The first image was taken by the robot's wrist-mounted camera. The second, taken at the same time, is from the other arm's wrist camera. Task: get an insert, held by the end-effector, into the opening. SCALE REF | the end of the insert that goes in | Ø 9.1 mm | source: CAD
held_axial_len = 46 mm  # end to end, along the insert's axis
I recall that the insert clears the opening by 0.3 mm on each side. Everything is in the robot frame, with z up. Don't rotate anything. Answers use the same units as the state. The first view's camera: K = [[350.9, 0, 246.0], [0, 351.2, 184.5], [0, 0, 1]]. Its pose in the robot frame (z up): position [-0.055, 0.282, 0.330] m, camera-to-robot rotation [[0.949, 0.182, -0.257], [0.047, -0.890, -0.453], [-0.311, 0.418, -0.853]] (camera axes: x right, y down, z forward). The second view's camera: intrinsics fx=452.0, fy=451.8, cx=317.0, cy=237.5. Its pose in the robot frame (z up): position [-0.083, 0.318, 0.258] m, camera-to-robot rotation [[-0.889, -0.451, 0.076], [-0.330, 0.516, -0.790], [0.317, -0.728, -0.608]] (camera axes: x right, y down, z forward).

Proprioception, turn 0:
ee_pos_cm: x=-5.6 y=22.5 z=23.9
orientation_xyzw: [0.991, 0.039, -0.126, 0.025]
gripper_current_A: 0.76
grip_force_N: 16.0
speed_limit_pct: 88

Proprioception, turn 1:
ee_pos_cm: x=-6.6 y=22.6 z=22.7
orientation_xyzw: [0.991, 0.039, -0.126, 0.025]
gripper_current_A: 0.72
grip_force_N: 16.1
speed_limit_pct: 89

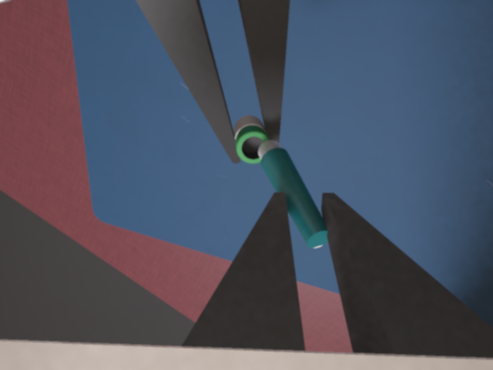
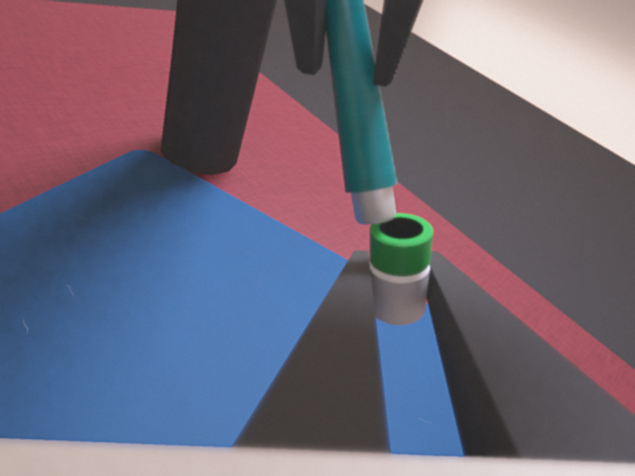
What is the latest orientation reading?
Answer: [0.991, 0.039, -0.126, 0.025]

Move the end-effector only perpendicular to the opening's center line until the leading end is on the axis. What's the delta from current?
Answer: x=-0.5 y=-0.1 z=0.2
